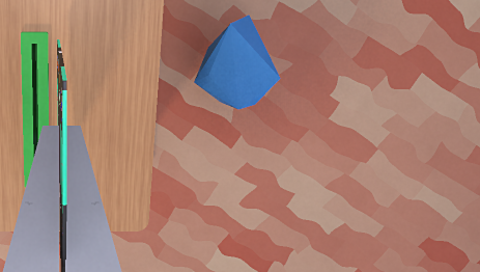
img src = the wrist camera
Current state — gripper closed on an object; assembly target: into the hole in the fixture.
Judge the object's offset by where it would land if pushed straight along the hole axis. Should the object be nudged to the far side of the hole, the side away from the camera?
Yes
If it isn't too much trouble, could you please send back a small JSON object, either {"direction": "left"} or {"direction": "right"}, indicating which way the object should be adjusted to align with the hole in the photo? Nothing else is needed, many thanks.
{"direction": "left"}
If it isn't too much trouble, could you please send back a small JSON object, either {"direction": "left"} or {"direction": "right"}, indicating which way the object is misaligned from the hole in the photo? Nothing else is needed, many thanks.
{"direction": "right"}
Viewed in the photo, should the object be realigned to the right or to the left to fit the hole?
Left
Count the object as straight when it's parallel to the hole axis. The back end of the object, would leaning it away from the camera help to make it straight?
Yes
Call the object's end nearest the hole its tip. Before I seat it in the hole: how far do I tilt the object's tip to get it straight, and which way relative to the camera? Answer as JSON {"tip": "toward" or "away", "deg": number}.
{"tip": "toward", "deg": 5}
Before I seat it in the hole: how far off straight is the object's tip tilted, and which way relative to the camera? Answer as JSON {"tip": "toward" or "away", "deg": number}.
{"tip": "away", "deg": 5}
